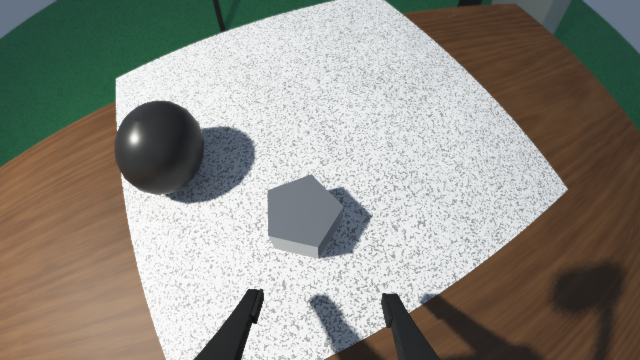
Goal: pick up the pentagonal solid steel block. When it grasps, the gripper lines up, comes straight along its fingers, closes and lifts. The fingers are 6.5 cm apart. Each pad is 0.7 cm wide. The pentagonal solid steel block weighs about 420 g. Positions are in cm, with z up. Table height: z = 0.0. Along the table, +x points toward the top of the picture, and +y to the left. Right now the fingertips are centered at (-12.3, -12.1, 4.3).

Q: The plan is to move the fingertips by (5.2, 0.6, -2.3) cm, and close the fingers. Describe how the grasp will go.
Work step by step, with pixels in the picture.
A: Open fingertips: (266, 221) and (362, 224)
Their height above the table: 2.0 cm
Way in: clear.
The fingers overlap it by 1.7 cm from their tips.
Width at the pads: 4.4 cm
Once gripped, the pads press on it about 20° from head-on.
Weight: about 420 g
Center of mass: (302, 218)
The pads can hold that.
Answer: It's held firmly, and lifts cleanly.

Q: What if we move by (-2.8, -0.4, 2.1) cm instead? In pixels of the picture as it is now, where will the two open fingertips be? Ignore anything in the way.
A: (261, 344) and (399, 347)

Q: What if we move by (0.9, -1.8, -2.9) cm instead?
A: (299, 286) and (399, 287)

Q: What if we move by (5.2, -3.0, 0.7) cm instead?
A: (318, 204) and (426, 207)

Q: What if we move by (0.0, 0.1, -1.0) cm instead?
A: (265, 296) and (377, 299)

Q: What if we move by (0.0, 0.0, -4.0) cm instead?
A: (274, 301) and (370, 305)

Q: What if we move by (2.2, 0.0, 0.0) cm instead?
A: (266, 256) and (379, 259)
